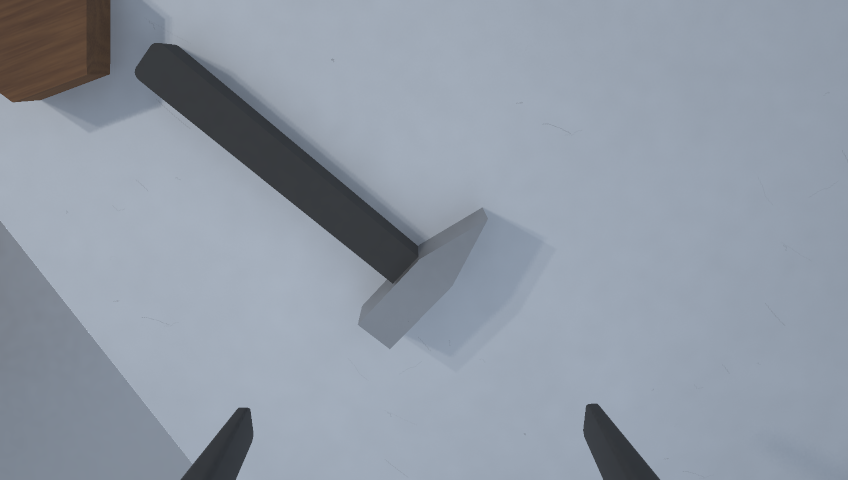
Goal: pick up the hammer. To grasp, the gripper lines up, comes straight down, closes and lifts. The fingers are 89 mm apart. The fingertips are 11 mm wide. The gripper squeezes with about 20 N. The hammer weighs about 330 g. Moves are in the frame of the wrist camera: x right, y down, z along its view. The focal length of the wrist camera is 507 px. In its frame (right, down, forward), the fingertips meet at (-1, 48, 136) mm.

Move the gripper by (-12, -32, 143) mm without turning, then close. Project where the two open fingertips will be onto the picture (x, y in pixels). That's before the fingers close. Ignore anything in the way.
(317, 270) and (480, 269)

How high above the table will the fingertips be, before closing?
12 mm

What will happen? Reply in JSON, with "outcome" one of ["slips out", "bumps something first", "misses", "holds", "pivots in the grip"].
{"outcome": "holds"}
